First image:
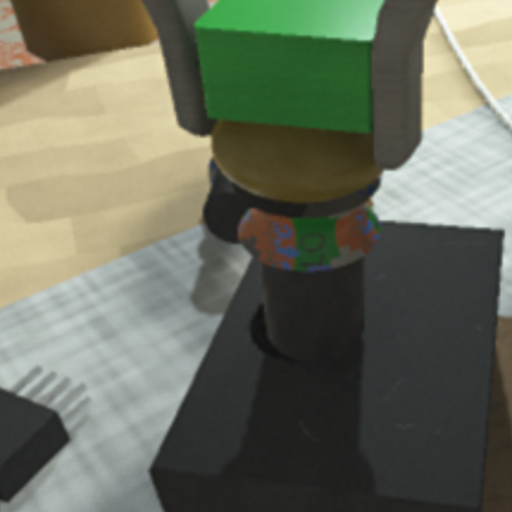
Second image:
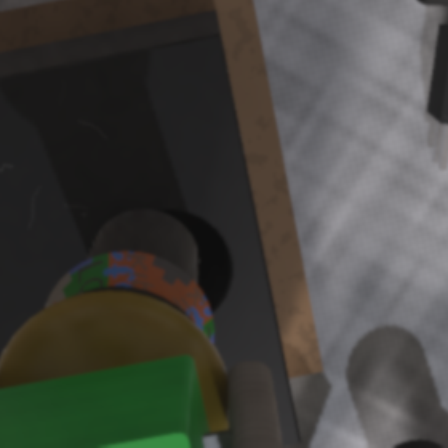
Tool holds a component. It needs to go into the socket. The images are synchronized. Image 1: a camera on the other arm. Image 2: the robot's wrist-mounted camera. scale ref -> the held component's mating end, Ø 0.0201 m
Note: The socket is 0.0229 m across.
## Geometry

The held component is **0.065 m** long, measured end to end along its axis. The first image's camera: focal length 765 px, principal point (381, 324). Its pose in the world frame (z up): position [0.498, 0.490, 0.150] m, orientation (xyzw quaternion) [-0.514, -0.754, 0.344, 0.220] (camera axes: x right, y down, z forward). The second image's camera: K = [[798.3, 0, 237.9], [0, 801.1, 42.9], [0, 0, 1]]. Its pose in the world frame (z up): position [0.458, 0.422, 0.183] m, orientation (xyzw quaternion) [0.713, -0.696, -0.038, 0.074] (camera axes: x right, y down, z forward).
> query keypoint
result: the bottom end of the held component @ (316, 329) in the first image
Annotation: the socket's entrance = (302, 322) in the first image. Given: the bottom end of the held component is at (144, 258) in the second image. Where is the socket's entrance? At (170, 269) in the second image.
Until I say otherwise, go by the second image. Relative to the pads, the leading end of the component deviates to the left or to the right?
Right

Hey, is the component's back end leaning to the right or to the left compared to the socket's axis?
Left

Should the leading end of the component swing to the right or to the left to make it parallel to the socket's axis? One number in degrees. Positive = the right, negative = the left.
-2

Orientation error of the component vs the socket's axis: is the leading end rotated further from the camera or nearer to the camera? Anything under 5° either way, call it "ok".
ok

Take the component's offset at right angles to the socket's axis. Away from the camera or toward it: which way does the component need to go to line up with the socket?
away

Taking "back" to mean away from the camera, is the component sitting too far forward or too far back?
too far forward
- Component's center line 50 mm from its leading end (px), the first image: (303, 105)
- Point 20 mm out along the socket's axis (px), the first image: (293, 246)
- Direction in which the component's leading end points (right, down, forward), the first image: [-0.01, 0.75, 0.66]
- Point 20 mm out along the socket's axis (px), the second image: (166, 323)
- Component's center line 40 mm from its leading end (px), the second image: (115, 388)
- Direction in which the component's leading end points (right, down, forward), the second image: [-0.01, -0.17, 0.98]
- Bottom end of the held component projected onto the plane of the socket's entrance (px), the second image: (145, 254)
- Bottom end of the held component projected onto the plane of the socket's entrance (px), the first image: (316, 336)
